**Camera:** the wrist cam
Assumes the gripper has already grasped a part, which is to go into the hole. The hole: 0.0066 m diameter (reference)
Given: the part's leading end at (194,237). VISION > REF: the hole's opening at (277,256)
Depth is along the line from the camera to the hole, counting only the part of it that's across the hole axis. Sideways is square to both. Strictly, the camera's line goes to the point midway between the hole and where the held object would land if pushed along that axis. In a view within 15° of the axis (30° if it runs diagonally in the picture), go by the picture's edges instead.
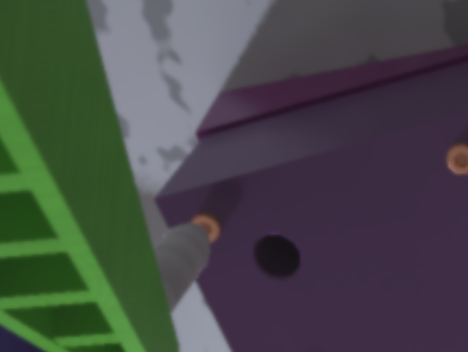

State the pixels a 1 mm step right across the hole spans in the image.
7.4
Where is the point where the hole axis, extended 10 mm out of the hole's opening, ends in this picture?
(261,287)
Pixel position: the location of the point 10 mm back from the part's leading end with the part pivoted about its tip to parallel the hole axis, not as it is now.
(172,269)
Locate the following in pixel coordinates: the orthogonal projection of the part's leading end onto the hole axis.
(264,281)
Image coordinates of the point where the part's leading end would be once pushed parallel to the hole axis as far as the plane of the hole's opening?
(210,213)
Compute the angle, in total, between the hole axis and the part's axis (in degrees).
2°
